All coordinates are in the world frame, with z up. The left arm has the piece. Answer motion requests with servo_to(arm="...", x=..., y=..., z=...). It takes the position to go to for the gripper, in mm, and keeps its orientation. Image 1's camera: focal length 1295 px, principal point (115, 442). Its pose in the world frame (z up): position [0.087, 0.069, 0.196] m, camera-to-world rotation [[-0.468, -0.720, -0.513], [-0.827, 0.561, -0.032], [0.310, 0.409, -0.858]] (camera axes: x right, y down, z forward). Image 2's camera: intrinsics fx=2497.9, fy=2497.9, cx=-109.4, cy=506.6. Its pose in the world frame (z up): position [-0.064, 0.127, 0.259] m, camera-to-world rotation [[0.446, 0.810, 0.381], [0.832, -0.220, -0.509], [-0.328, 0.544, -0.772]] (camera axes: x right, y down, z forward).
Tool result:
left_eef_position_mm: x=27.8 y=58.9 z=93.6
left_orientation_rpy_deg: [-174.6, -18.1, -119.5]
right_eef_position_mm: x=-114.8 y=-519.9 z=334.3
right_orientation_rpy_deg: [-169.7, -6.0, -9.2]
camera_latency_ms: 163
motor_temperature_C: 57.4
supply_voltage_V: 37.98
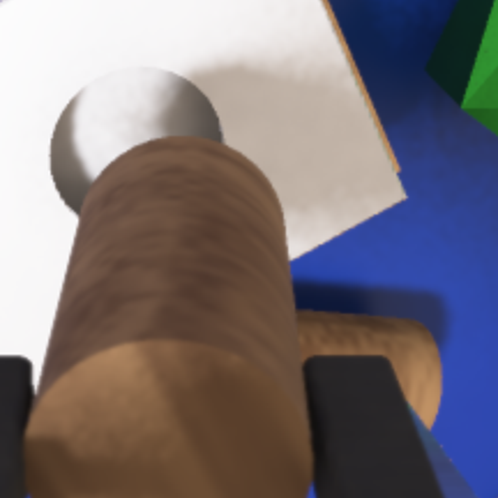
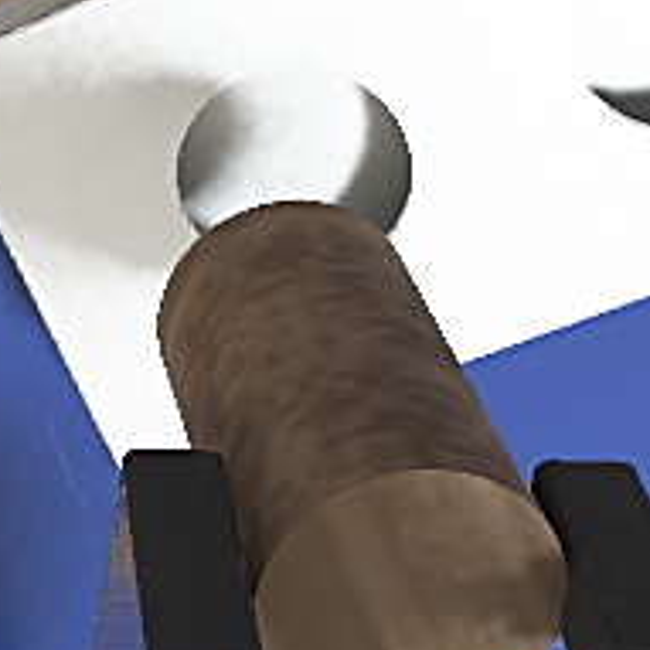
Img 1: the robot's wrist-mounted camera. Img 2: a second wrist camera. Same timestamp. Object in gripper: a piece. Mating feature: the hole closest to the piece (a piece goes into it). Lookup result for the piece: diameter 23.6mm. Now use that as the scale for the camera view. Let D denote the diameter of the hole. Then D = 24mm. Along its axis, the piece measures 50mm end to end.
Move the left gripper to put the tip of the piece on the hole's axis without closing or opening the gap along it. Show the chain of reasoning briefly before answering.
Now at x=27.8 y=58.9 z=93.6
Move by x=-0.9 y=0.7 z=-0.1
x: 27.8 - 0.9 = 26.9
y: 58.9 + 0.7 = 59.6
z: 93.6 - 0.1 = 93.5
=> servo_to(arm="left", x=26.9, y=59.6, z=93.5)
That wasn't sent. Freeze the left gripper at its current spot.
servo_to(arm="left", x=27.8, y=58.9, z=93.6)
